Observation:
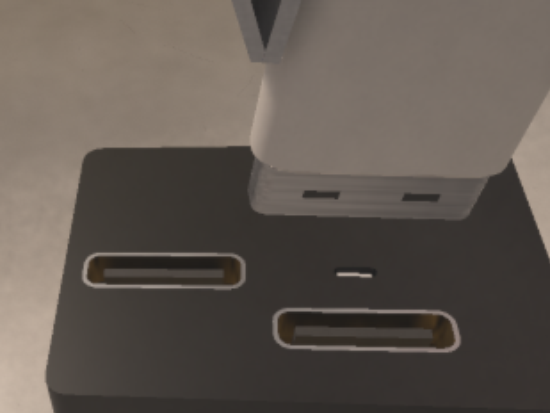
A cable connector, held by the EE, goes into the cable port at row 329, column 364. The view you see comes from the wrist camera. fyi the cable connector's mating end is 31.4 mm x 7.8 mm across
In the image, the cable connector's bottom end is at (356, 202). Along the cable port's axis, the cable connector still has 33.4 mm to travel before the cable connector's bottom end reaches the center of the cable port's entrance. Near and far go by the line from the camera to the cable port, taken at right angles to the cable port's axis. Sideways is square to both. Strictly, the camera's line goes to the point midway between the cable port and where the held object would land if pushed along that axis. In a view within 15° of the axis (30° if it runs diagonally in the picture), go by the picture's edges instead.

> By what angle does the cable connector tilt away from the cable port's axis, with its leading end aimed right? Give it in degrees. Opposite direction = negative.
-3.8

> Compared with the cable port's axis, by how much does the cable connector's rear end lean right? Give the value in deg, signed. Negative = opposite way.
+3.8

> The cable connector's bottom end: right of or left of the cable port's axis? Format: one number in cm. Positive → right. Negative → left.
-0.78

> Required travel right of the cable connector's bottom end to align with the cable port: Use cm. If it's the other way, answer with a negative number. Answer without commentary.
+0.78

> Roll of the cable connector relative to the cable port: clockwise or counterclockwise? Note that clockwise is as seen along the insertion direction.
counterclockwise

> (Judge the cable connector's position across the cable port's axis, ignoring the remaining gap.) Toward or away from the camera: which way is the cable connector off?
Toward the camera

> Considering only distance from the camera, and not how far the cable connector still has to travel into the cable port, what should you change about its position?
Move it farther from the camera

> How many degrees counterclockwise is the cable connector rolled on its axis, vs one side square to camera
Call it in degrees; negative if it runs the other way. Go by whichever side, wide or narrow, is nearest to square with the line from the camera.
+24.0

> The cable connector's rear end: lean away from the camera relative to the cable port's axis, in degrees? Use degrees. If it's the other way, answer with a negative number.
+6.0

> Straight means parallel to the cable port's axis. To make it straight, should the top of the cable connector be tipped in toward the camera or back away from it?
It should be tipped 6.0 degrees in toward the camera.
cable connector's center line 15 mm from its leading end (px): (395, 100)
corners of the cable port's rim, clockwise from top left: (276, 311), (449, 314), (457, 349), (278, 345)
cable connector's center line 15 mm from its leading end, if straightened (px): (385, 104)
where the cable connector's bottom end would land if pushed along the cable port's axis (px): (312, 347)
